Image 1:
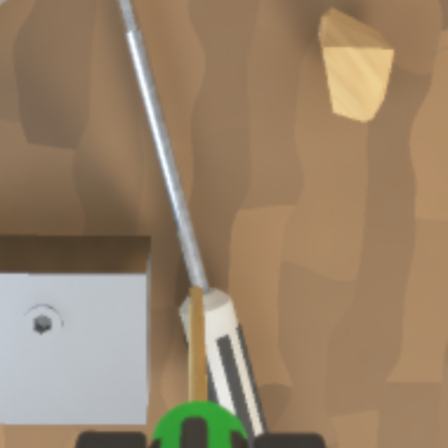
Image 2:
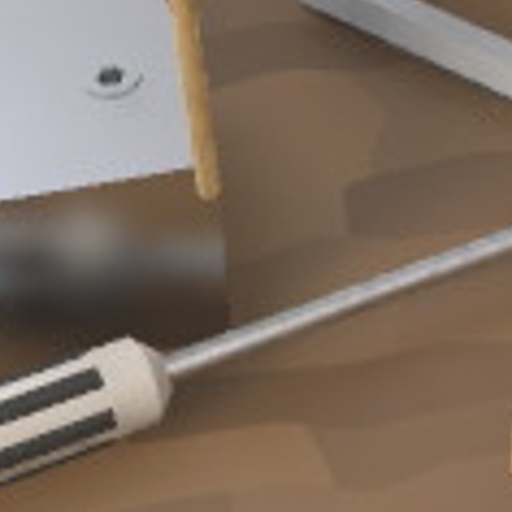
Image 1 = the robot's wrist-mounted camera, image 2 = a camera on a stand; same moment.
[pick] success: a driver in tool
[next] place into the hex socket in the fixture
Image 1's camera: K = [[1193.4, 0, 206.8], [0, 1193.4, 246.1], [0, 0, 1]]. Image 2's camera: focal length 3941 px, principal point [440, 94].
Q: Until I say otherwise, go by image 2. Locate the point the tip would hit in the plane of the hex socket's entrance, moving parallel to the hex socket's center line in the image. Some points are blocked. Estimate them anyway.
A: [211, 207]
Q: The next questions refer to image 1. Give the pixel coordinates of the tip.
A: [195, 291]
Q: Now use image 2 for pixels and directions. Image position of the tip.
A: [209, 192]
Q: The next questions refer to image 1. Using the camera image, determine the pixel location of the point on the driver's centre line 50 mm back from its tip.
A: [198, 388]
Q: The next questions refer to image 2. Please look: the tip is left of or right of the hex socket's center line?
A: right
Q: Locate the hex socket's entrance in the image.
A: [110, 75]
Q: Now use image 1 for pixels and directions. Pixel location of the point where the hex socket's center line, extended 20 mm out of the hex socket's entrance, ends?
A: [30, 357]
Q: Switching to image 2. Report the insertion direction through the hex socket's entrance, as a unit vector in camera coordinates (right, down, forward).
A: [0.04, 0.79, 0.62]
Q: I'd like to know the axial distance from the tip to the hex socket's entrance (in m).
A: 0.003 m
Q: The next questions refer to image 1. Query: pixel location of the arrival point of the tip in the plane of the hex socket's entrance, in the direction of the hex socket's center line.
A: [195, 287]
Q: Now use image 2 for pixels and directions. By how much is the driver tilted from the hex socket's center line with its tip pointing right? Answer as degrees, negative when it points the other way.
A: 2
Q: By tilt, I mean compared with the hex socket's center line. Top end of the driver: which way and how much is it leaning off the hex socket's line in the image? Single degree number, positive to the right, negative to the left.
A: -2°
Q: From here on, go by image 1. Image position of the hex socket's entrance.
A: [42, 324]
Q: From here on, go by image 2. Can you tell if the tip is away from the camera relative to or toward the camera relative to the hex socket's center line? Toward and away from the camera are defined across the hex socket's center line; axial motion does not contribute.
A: toward
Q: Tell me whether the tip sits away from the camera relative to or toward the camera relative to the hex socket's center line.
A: toward
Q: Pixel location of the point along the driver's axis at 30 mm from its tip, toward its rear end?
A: [184, 20]
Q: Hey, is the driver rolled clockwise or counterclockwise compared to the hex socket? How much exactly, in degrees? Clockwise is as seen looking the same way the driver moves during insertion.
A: Unclear from this view: probably between 20° clockwise and 19° counterclockwise. I'd look again from closer, or from another side.
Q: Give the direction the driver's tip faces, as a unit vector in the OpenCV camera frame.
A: [0.07, 0.78, 0.63]
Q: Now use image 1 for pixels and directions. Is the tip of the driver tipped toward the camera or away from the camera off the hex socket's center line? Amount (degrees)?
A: toward, 2°
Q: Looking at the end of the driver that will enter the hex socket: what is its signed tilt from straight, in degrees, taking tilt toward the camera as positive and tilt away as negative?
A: 2°
